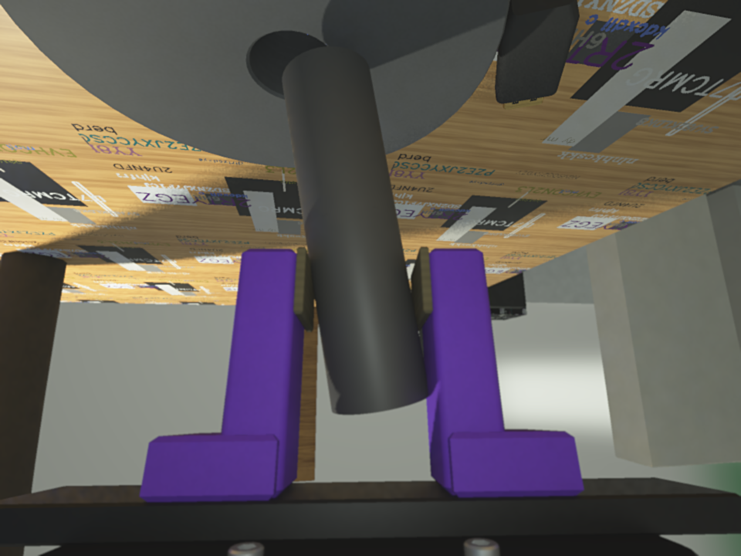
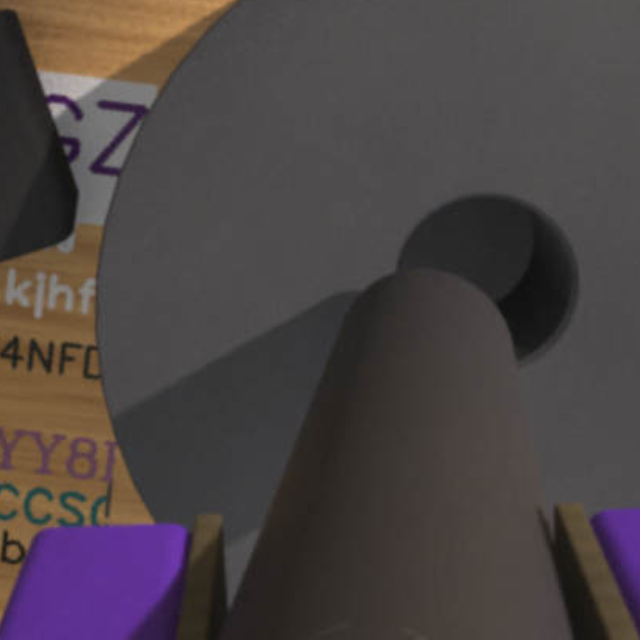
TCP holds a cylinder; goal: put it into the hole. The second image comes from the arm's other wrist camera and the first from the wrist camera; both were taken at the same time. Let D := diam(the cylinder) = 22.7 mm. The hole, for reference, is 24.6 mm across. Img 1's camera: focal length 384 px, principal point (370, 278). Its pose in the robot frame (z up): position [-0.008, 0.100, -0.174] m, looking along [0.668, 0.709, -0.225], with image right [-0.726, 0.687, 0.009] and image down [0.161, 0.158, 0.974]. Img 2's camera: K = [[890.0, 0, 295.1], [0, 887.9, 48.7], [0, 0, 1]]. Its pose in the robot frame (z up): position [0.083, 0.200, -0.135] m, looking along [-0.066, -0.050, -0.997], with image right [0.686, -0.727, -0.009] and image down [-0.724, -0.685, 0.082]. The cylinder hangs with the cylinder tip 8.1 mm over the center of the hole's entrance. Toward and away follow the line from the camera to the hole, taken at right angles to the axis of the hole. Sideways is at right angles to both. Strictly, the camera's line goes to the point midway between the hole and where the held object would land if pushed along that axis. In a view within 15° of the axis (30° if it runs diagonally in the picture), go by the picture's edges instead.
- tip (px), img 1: (326, 79)
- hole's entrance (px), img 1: (295, 70)
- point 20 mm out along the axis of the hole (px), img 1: (292, 134)
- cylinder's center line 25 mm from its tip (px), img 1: (342, 170)
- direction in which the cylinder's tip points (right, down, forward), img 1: [-0.17, -0.98, 0.14]
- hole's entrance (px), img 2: (484, 285)
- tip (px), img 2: (424, 355)
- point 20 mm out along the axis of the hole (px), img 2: (518, 345)
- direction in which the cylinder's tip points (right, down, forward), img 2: [0.17, 0.00, 0.99]
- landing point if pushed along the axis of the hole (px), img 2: (416, 330)
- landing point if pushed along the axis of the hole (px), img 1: (327, 53)
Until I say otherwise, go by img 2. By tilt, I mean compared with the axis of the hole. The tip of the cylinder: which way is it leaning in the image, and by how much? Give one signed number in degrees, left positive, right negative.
-6.8°
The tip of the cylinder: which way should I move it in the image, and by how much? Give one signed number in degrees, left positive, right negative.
6.8°
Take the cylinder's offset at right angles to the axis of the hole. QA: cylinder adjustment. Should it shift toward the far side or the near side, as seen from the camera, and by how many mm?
Near side, 2 mm
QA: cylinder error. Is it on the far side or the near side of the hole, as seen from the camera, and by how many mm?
Far side, 2 mm
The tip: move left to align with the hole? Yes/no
no
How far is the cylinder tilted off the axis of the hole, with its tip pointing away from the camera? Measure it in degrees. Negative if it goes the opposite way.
+7.9
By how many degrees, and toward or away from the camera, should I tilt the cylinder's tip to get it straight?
7.9 degrees, toward the camera.
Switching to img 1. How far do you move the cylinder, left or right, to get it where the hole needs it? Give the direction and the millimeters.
8 mm left
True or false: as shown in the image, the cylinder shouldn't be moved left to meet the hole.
False
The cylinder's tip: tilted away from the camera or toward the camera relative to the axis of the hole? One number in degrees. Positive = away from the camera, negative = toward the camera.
-3.3
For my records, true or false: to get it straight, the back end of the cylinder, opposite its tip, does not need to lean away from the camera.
True
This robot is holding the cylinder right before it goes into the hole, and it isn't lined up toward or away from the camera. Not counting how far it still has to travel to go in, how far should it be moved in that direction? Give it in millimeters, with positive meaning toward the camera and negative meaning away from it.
-8 mm
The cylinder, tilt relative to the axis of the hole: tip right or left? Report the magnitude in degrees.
left, 9.9°
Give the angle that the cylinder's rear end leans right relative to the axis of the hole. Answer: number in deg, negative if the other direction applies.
+9.9
